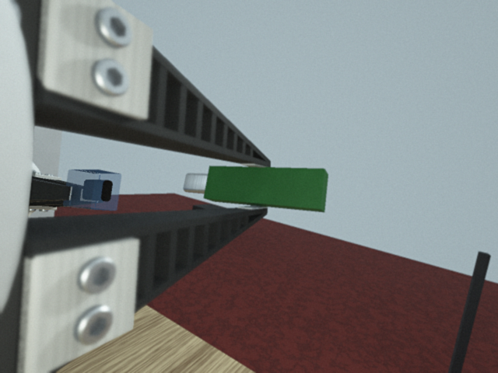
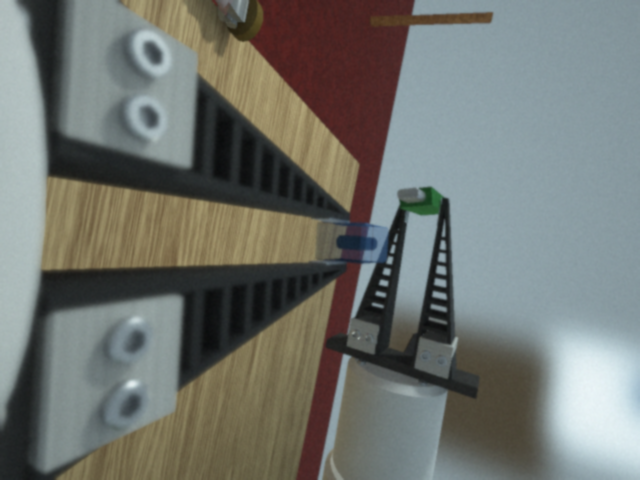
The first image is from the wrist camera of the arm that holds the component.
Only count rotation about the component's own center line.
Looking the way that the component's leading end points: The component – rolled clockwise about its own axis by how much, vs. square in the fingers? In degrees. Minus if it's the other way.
12
